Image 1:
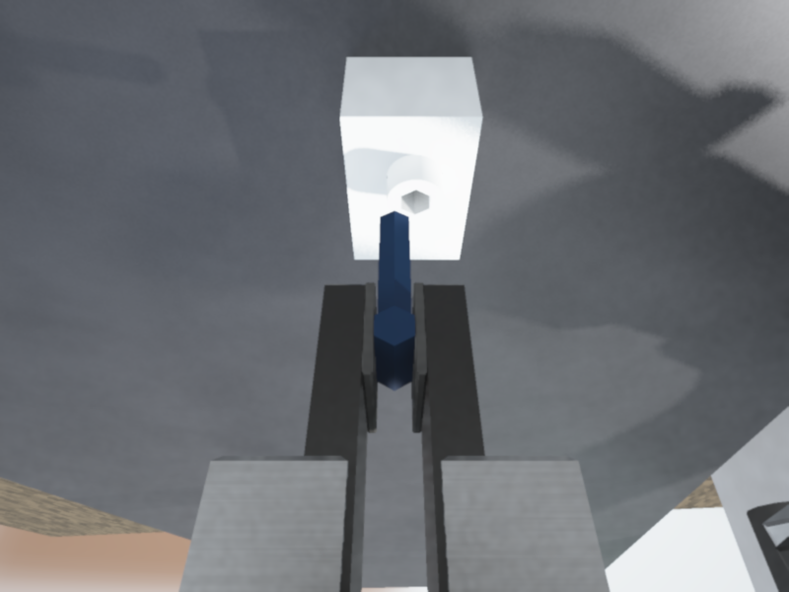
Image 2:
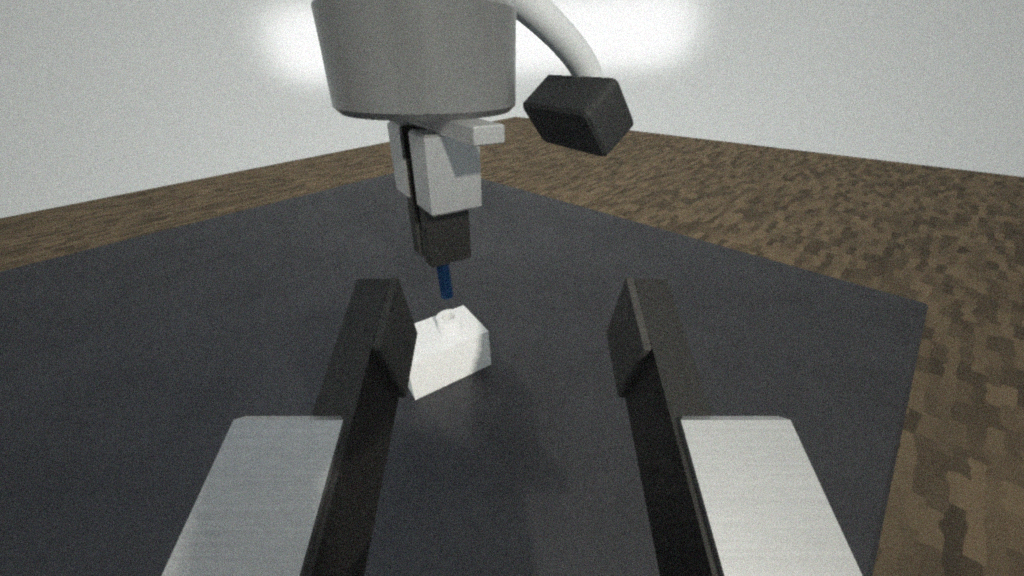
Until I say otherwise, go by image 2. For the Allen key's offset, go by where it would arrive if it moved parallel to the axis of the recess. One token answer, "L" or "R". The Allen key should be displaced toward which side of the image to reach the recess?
L
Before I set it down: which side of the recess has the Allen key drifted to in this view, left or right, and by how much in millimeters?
Right, 1.2 millimeters
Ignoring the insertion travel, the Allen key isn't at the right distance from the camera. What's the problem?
It's too far from the camera.
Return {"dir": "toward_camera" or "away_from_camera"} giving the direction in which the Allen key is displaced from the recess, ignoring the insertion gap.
{"dir": "away_from_camera"}
